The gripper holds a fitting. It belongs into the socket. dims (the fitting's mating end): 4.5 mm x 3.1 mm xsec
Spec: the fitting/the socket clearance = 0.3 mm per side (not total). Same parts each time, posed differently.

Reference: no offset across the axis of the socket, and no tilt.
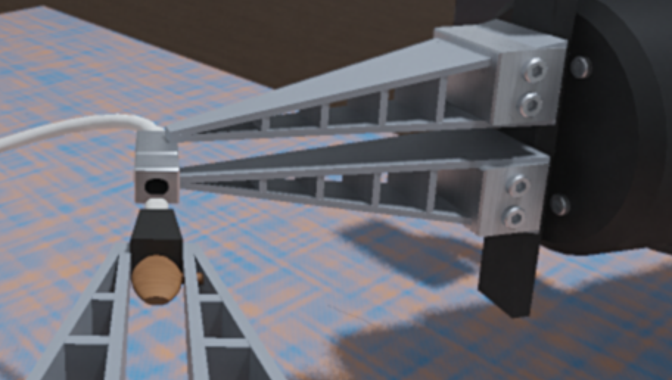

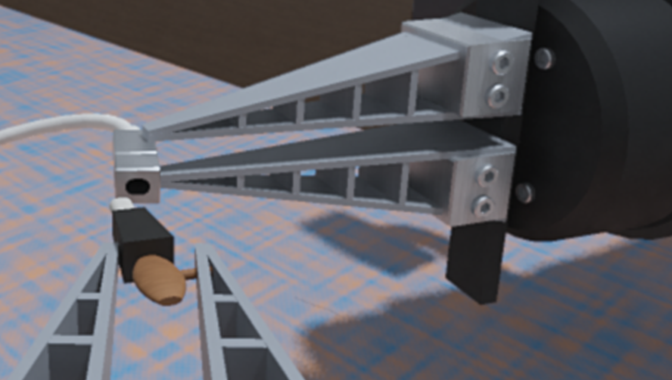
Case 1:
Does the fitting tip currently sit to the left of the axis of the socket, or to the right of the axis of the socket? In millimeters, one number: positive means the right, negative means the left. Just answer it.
-3.8
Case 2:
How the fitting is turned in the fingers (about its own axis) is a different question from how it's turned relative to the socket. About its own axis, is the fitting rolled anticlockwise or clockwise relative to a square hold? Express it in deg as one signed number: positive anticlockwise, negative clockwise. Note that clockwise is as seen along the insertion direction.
0
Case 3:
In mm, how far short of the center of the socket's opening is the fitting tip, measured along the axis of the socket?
7.8 mm

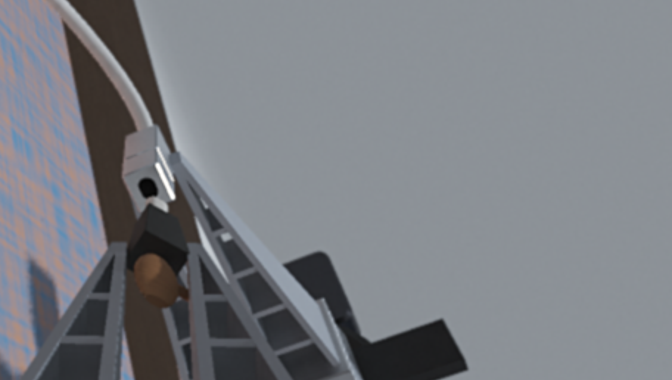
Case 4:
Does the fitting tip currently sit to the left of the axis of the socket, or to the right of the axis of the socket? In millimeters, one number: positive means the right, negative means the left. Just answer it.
1.6
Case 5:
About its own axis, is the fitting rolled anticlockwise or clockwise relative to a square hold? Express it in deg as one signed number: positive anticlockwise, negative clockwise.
-30
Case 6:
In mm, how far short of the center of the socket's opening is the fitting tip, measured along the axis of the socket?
9.5 mm

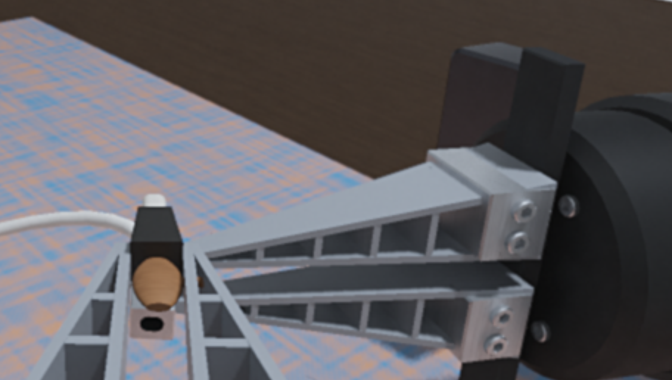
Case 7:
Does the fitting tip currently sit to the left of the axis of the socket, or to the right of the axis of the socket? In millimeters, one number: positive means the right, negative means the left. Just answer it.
0.7
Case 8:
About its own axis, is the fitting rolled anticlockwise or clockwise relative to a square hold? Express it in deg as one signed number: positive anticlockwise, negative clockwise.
0
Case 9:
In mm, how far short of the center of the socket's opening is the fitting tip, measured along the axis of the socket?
2.5 mm

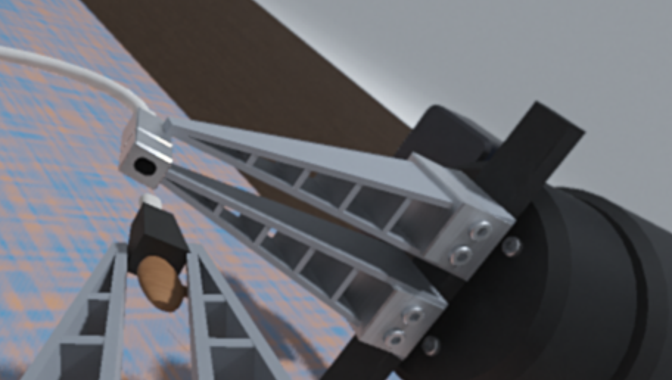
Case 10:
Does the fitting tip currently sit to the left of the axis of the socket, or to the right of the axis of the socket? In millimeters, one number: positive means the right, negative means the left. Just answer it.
1.2
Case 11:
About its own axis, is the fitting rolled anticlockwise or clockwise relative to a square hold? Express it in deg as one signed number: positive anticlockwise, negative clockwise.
-26
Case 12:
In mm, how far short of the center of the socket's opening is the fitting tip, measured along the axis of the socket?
15.5 mm

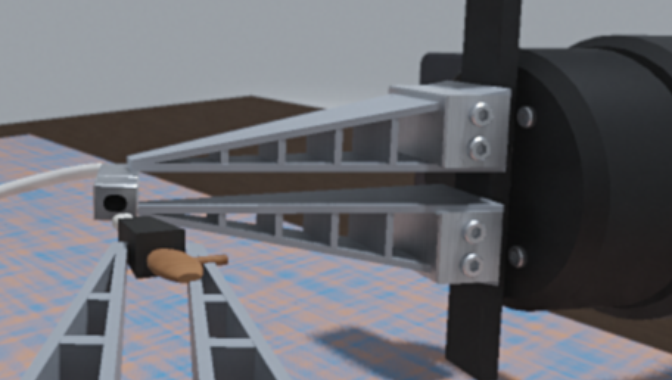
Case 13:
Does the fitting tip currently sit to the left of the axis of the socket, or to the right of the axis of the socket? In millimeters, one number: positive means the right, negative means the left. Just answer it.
2.0
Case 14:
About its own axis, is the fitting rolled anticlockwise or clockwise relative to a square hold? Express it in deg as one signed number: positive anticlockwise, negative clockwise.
0
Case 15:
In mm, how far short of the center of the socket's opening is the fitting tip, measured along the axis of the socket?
Hard to tell when looking along the axis: about 0 to 14 mm. A look from the side would help.
